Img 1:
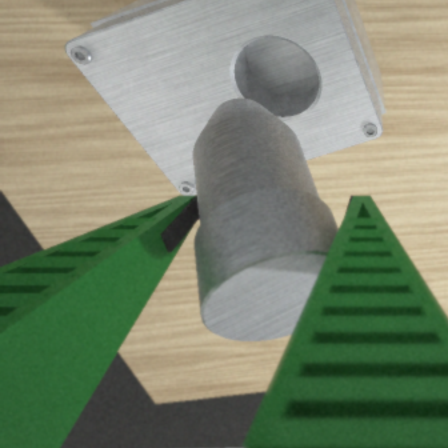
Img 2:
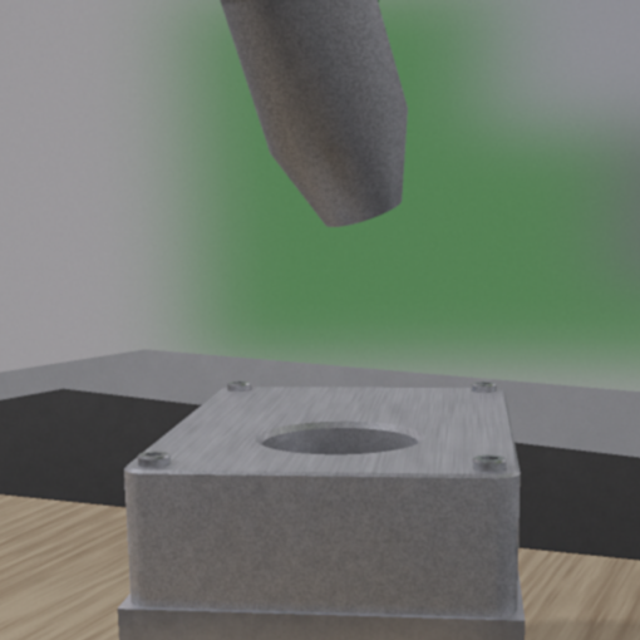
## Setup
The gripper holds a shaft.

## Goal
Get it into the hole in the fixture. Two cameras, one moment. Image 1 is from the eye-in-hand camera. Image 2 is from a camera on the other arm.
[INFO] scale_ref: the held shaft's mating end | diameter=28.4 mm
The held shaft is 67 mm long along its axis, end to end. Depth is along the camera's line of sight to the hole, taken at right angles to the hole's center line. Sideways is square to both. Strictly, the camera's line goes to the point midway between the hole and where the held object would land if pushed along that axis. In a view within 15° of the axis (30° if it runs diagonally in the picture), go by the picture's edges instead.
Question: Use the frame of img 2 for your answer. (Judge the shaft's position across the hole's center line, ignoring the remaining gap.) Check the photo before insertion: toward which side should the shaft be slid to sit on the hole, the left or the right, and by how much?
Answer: The left, 5.2 mm

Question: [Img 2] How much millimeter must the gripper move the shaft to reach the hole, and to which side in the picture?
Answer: 5.2 mm to the left

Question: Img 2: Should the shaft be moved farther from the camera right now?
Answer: No

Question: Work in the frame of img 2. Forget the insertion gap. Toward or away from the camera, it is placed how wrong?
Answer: Too far away from the camera

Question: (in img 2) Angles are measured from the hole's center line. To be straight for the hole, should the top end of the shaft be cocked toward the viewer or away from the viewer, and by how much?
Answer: Away from the viewer, 12°

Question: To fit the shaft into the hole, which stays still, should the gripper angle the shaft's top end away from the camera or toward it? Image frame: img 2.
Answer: Angle the top end 12 degrees away from the camera.
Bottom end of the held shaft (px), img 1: [241, 121]
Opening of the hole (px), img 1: [277, 80]
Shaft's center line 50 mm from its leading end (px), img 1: [270, 242]
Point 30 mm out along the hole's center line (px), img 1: [263, 112]
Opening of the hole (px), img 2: [339, 436]
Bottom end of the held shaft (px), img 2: [363, 212]
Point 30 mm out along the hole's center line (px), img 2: [338, 292]
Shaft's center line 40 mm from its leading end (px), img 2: [302, 12]
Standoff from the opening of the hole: 46.1 mm
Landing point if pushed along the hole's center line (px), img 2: [364, 435]
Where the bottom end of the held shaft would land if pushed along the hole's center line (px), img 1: [267, 70]
